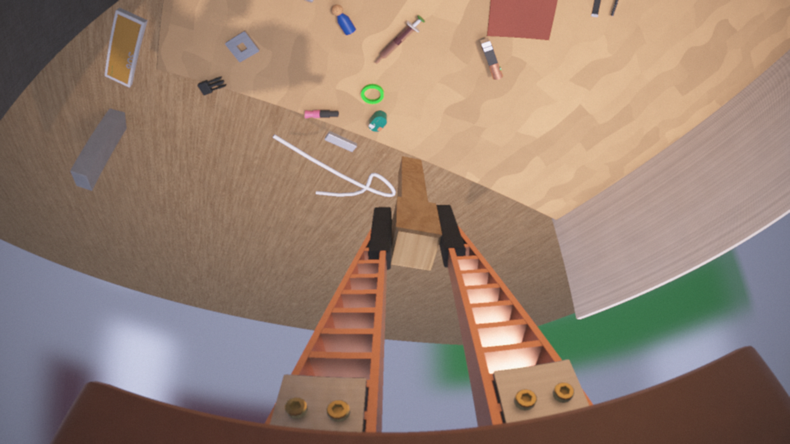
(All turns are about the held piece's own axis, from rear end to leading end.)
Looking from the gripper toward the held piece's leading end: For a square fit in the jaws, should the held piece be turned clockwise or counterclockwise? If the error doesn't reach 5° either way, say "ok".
counterclockwise
